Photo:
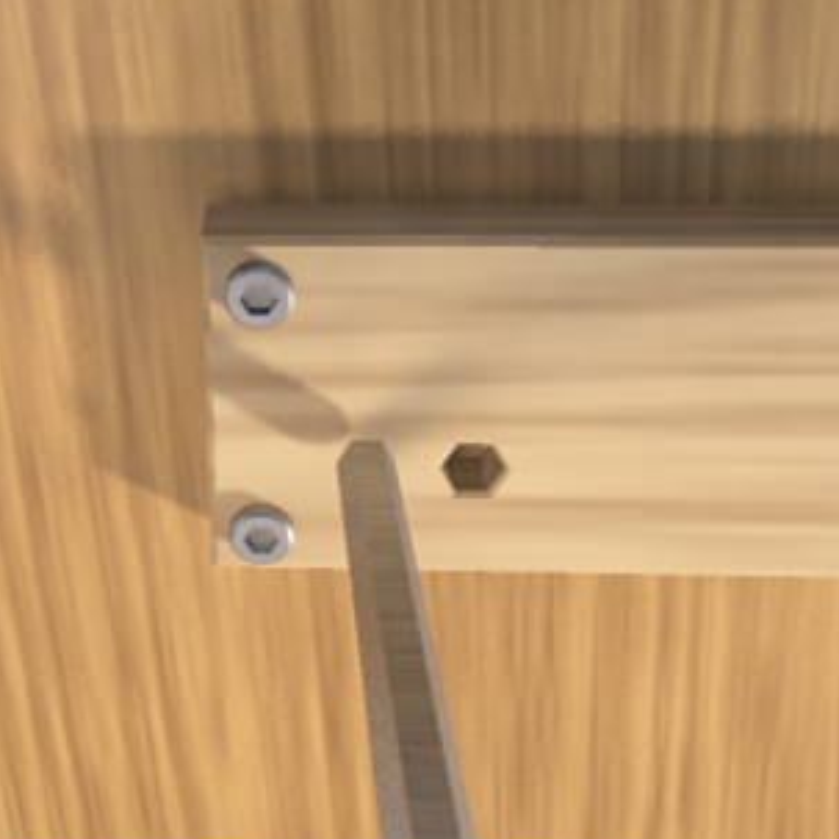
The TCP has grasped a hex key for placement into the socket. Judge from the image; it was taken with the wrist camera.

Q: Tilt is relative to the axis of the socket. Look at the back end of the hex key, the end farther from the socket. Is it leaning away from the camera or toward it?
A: Toward it
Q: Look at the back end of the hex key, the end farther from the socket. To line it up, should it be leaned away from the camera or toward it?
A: Away
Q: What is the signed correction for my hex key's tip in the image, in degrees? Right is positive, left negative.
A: 3°
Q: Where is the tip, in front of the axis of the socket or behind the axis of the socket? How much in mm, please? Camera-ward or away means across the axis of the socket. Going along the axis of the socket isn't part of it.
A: 4 mm in front
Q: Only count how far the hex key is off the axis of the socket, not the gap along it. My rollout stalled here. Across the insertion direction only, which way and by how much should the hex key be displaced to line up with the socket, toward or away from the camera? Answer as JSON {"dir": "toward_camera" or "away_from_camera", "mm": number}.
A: {"dir": "away_from_camera", "mm": 4}
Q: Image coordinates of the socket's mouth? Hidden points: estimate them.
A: [473, 470]
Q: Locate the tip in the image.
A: [365, 461]
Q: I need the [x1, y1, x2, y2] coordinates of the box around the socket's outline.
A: [441, 446, 504, 494]
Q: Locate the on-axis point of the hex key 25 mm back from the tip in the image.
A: [388, 599]
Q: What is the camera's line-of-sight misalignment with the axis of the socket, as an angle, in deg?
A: 34
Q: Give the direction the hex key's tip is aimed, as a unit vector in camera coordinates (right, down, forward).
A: [0.03, -0.30, 0.95]
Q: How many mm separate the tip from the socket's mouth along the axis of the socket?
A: 2 mm
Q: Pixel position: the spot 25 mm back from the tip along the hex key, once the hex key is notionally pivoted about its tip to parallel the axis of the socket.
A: [377, 630]
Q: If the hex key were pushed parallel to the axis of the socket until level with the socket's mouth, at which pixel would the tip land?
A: [364, 448]
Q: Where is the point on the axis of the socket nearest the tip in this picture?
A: [475, 484]
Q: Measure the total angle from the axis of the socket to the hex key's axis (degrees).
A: 7
